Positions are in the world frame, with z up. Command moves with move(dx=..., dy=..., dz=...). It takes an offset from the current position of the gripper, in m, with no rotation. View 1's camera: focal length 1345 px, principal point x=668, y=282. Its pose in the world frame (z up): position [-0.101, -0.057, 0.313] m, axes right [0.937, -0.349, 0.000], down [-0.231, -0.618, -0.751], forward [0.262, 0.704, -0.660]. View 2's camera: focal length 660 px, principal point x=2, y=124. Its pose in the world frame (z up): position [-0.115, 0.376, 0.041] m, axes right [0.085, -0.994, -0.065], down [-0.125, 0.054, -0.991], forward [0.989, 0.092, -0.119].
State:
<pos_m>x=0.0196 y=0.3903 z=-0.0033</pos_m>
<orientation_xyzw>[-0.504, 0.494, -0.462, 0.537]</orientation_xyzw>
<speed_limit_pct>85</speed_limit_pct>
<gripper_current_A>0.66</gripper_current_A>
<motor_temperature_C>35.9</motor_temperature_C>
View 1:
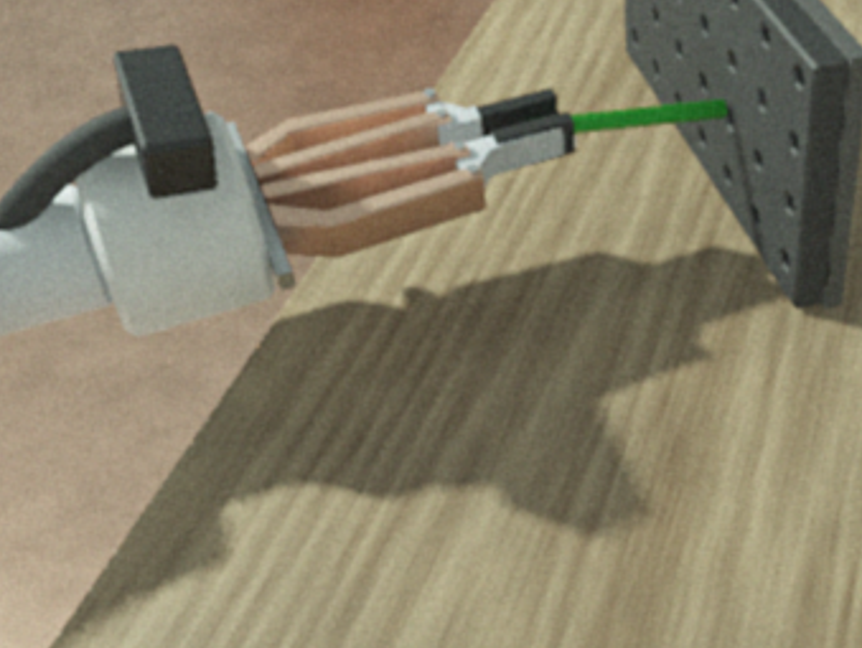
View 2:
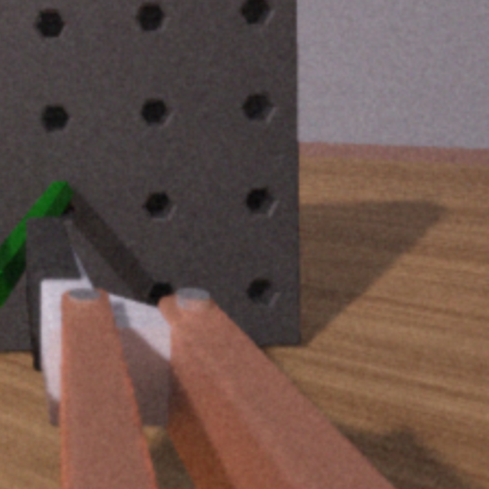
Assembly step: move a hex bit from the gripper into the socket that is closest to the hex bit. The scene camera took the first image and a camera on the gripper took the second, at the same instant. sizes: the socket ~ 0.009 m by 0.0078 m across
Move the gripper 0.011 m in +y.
move(dx=0.0000, dy=0.0110, dz=0.0000)
